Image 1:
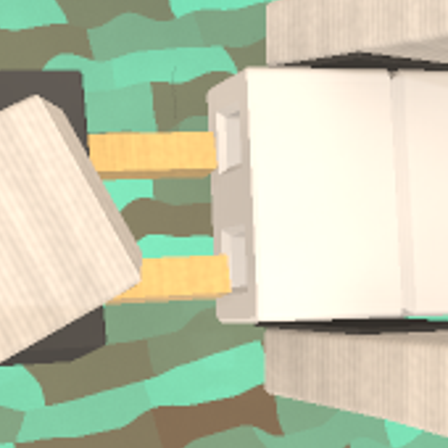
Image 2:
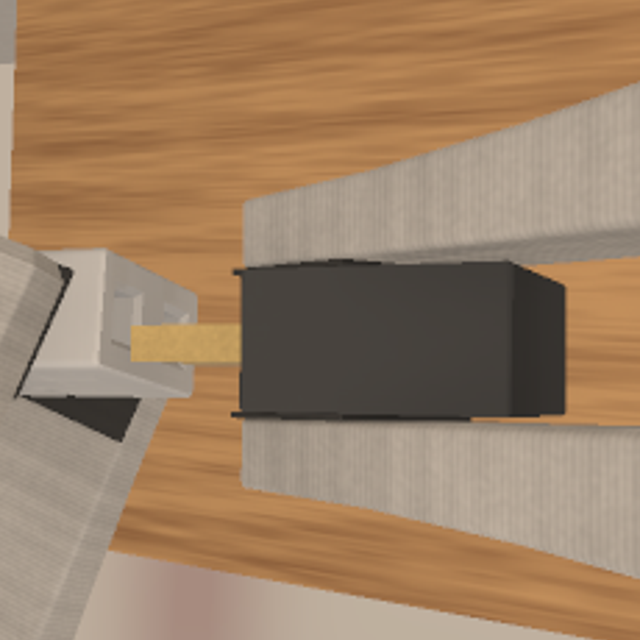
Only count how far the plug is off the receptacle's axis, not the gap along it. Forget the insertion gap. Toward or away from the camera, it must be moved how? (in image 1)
Away from the camera
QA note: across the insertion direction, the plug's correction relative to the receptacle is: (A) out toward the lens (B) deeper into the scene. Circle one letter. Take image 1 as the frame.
B
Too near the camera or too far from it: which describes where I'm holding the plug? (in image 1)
Too near the camera.
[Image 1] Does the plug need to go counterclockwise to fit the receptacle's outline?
No
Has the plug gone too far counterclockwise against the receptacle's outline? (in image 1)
Yes
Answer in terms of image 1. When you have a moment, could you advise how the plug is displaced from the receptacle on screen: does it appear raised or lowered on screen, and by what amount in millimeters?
Lowered, 2 mm
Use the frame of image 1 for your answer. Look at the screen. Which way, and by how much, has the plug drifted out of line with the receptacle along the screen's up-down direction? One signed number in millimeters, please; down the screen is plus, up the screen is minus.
+2 mm
